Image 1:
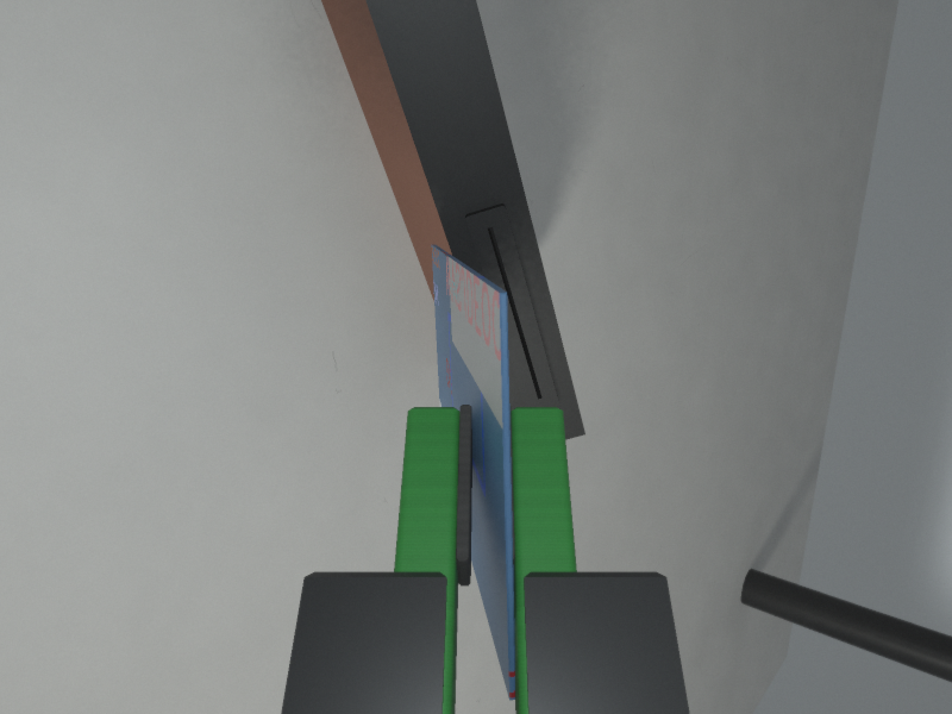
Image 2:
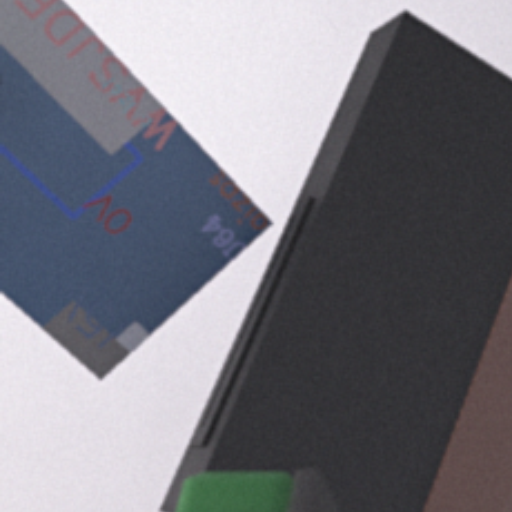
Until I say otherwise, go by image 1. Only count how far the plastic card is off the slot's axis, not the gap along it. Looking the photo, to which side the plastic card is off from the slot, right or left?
Left

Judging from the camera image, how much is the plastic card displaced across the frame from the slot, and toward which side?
21.2 mm toward the left

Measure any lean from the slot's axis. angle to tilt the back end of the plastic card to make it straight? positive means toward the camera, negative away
-19°

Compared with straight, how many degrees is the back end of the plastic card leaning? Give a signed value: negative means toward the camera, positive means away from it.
-19°

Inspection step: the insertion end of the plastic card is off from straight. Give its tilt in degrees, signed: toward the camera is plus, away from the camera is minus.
-19°

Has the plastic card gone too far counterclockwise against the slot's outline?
No

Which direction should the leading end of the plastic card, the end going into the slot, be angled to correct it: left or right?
right
